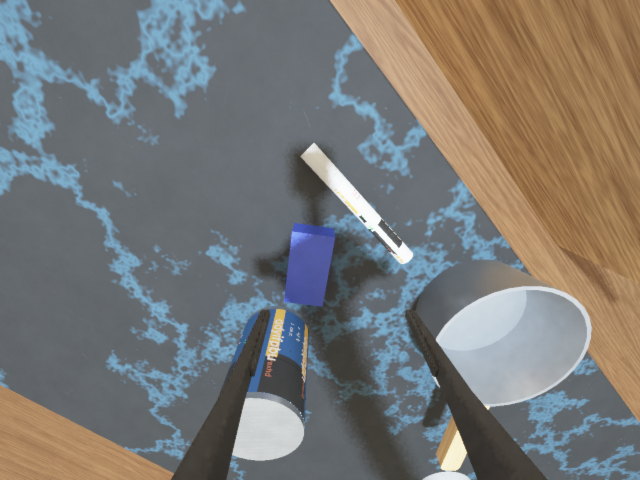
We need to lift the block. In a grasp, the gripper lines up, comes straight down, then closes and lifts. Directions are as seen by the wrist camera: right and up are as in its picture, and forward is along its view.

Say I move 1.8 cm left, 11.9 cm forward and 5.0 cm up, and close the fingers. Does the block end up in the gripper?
No.
